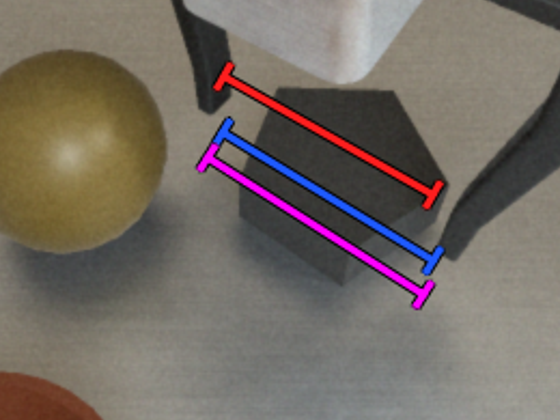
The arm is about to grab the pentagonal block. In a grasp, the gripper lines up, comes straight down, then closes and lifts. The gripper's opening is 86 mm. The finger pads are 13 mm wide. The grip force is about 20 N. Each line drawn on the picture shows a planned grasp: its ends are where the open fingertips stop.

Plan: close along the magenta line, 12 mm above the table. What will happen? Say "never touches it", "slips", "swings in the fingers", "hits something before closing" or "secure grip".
secure grip
